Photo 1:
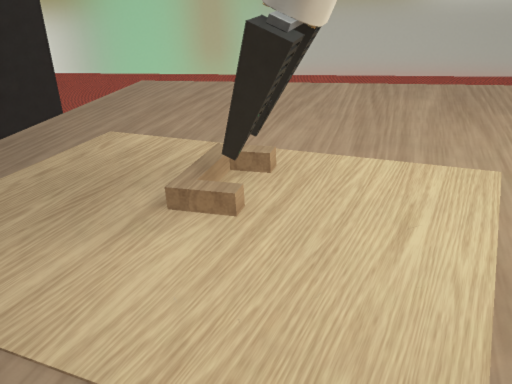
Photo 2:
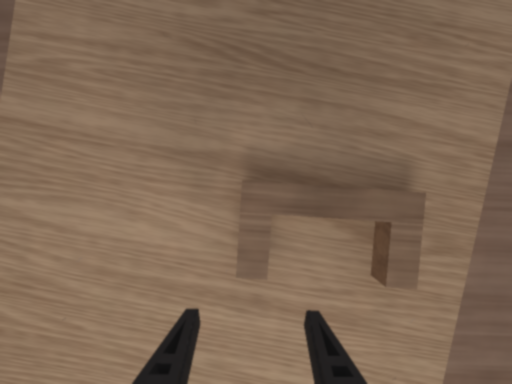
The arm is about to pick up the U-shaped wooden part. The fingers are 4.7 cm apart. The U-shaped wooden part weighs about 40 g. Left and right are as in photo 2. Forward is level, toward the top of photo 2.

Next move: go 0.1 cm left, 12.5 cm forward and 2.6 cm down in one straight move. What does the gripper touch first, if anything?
Nothing
